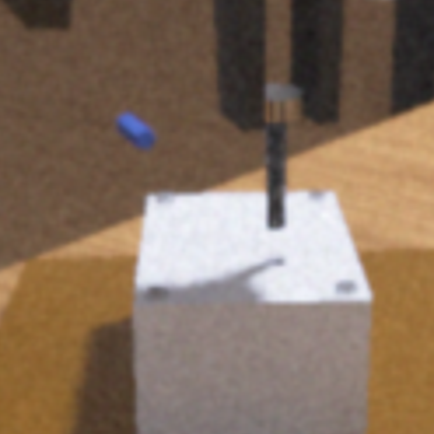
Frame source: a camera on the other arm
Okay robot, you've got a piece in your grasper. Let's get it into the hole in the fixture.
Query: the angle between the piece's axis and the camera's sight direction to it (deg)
65.2°
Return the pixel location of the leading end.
(276, 227)
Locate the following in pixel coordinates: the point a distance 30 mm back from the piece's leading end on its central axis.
(275, 123)
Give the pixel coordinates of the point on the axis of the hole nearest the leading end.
(273, 225)
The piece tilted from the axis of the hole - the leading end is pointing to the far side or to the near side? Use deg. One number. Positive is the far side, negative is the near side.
3.9
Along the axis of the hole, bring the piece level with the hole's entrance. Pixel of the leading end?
(275, 261)
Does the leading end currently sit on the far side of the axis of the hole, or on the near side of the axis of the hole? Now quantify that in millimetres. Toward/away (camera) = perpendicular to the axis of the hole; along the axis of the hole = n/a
Hard to tell from this view: probably between 3 mm to the near side and 8 mm to the far side. A closer look or another angle would help.
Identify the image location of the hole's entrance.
(273, 259)
